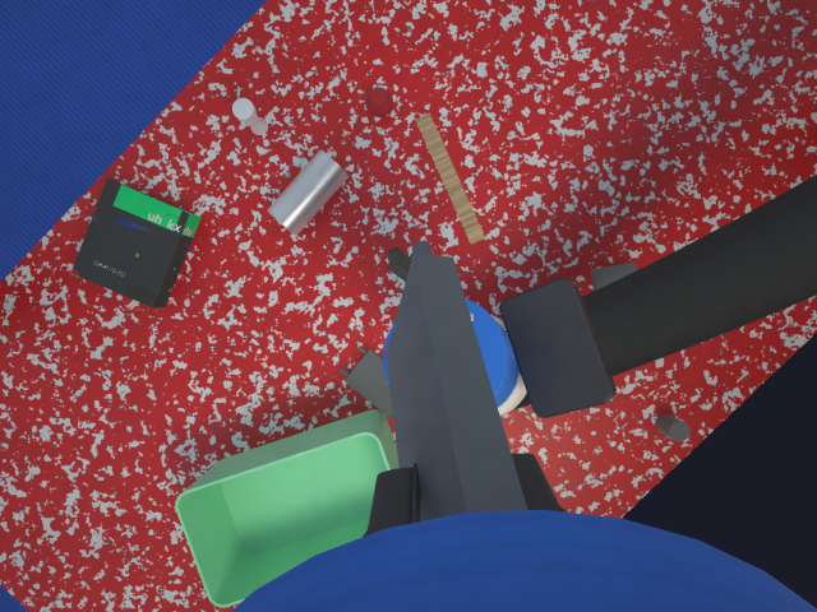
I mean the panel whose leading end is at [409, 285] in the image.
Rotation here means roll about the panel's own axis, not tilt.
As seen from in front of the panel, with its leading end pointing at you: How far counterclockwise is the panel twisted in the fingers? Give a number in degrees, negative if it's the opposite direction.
19
